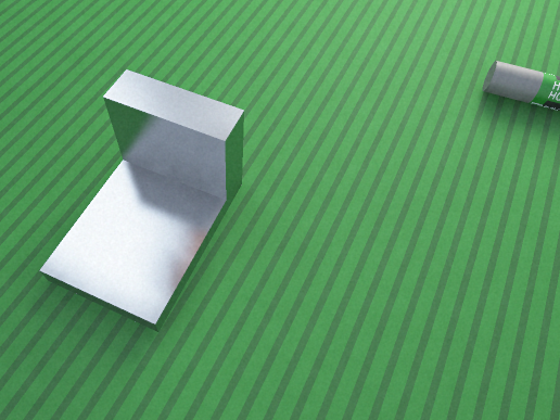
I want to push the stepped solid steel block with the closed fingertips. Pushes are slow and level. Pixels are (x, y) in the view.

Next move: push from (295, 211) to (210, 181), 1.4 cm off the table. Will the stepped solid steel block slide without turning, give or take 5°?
No.

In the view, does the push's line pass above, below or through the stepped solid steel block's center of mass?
Above it

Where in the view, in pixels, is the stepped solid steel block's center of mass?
(162, 183)

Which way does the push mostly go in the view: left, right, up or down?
left
